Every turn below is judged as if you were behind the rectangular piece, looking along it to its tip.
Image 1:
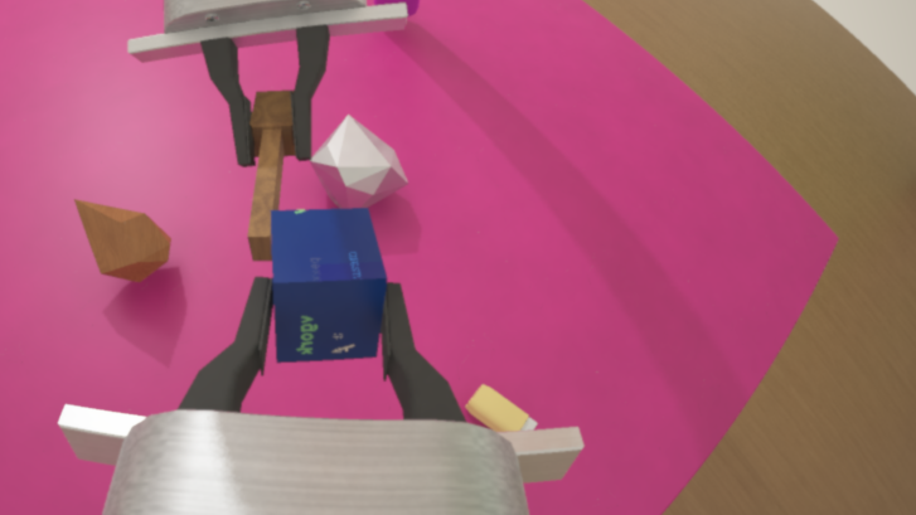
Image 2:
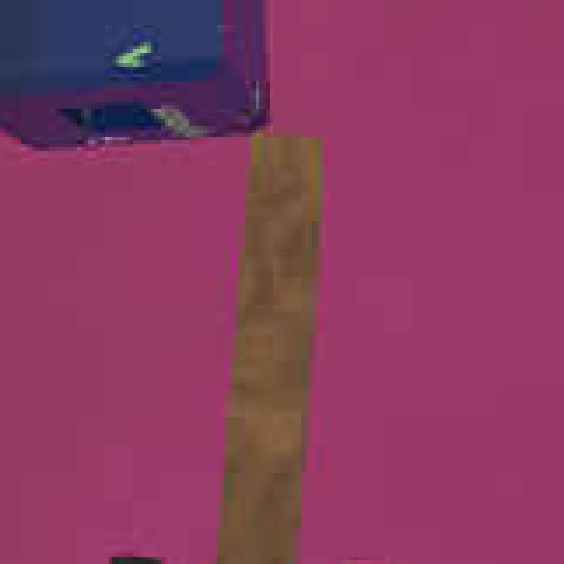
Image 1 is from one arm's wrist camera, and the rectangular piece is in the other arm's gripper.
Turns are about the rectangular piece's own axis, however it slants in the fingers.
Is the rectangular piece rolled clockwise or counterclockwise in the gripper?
counterclockwise
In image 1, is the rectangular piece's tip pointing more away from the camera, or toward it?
toward
